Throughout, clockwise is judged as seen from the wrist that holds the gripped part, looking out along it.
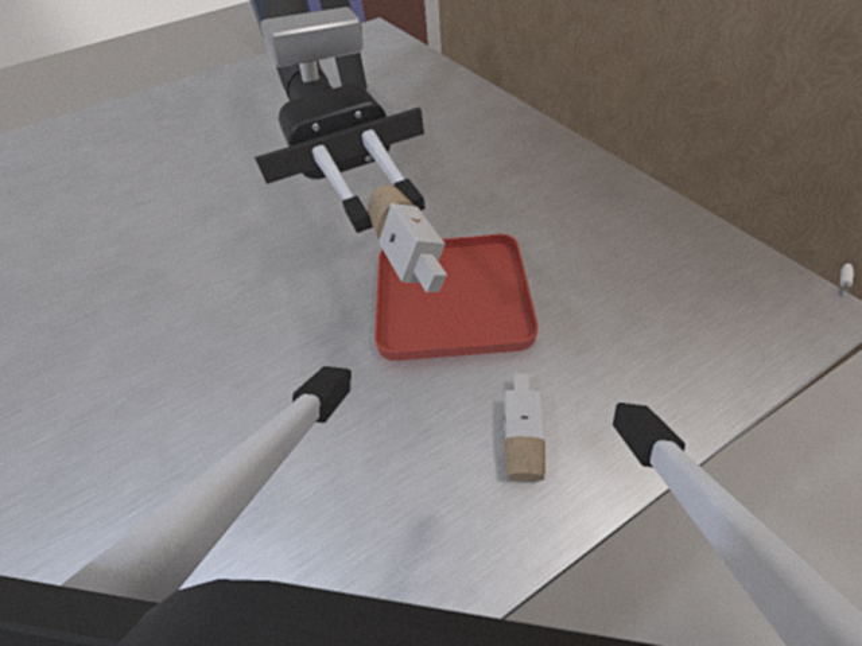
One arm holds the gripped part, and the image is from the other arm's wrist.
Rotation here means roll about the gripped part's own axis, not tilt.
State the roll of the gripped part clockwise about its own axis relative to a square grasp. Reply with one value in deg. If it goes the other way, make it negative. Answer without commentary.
-29
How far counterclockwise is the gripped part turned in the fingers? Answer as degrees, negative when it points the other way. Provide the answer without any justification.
29
